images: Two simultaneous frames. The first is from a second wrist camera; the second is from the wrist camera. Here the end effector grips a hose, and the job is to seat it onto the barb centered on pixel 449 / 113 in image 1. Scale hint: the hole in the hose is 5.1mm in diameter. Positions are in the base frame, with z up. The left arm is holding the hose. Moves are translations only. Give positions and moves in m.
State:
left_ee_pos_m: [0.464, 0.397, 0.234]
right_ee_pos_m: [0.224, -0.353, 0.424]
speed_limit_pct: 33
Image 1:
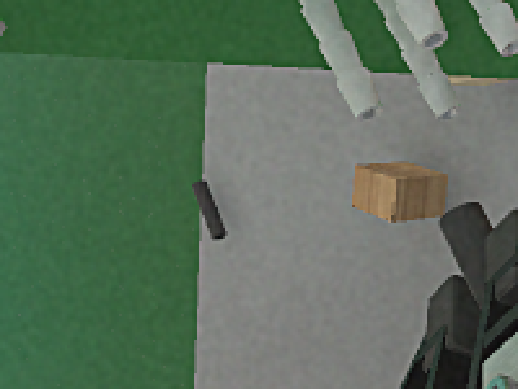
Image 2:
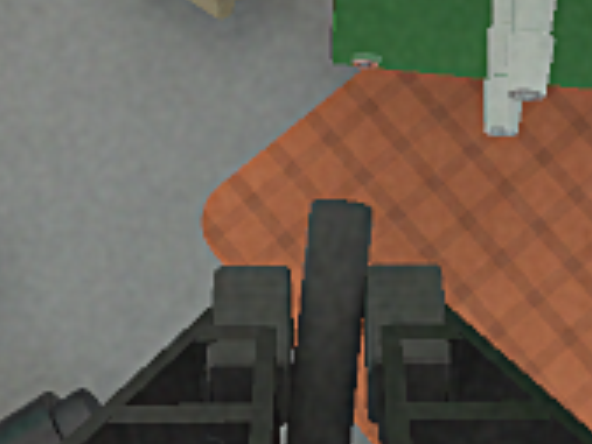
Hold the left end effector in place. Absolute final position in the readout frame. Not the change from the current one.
[0.464, 0.397, 0.234]

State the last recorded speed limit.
33%
